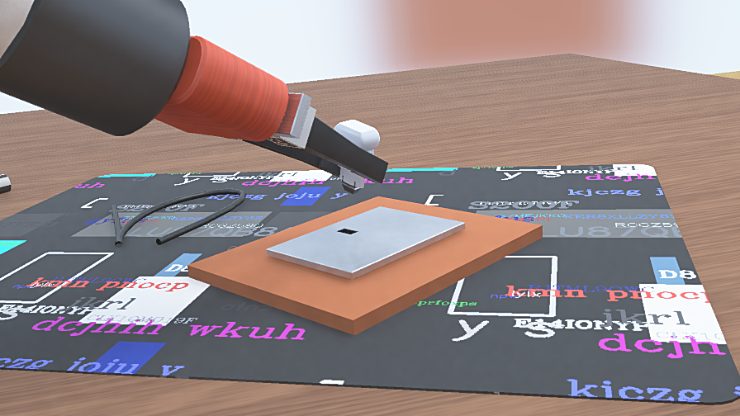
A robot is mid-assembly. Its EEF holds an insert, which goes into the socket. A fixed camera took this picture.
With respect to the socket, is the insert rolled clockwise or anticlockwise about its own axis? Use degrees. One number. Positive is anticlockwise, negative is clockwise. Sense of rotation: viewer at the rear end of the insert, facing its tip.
0.0

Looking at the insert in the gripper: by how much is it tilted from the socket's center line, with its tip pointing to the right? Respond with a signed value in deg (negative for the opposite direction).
-9.8

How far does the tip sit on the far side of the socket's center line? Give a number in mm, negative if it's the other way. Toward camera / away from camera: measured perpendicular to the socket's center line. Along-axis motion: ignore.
4.9

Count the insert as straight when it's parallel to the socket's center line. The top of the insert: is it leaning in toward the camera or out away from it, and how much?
In toward the camera, 9.7 degrees
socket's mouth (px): (347, 231)
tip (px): (350, 191)
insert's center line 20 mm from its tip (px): (354, 158)
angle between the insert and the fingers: 60.9°
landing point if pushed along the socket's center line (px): (354, 228)
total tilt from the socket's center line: 13.7°
